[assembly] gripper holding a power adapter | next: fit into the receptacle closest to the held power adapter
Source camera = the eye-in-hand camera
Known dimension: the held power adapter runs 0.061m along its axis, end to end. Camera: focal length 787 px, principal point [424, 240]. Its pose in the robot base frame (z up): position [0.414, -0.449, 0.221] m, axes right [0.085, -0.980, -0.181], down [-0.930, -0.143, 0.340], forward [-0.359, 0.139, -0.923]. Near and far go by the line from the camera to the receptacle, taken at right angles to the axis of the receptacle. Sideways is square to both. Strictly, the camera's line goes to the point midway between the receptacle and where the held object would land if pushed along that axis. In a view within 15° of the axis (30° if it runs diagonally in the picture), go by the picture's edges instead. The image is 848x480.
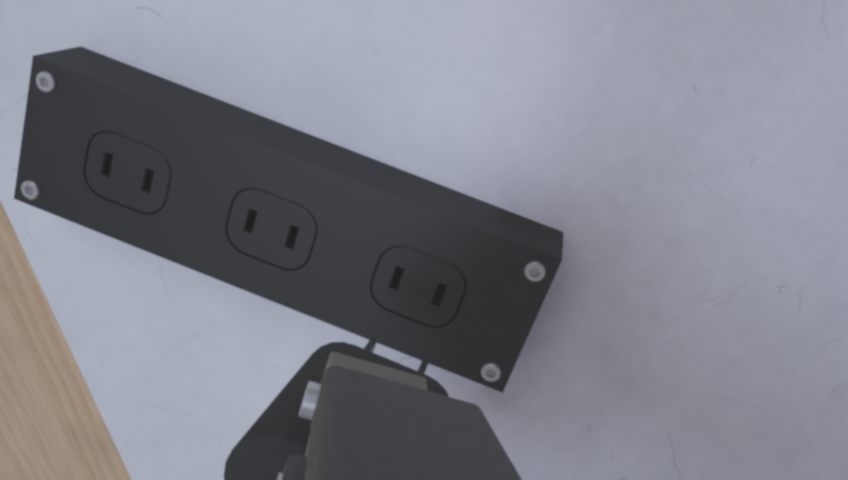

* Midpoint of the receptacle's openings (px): [417, 287]
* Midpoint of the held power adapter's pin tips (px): [396, 358]
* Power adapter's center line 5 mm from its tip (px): [392, 367]
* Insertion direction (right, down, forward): [0.18, -0.34, 0.92]
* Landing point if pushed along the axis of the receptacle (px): [429, 286]

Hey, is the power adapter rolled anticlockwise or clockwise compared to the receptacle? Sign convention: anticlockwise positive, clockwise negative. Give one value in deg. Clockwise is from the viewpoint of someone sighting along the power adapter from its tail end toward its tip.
0

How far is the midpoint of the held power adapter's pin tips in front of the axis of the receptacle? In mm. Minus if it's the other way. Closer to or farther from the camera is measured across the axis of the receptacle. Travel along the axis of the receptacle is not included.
1.8

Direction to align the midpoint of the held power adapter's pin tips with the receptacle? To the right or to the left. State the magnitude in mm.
Left, 2.8 mm

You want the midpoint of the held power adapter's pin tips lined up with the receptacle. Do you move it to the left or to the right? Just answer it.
Left

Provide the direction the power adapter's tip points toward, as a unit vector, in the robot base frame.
[-0.11, -0.01, -0.99]

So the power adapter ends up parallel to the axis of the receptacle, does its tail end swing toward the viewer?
No

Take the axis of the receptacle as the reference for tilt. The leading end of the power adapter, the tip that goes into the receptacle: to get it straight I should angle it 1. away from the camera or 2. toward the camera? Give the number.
2

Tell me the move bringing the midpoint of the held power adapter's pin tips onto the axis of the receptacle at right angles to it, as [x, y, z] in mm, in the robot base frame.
[-0.8, 3.2, 0.0]

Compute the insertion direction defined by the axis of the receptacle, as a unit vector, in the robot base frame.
[0.00, 0.00, -1.00]

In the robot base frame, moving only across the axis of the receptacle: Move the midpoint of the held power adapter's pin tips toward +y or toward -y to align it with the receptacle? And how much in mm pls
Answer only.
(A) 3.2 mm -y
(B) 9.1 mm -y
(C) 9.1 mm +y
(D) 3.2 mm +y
D
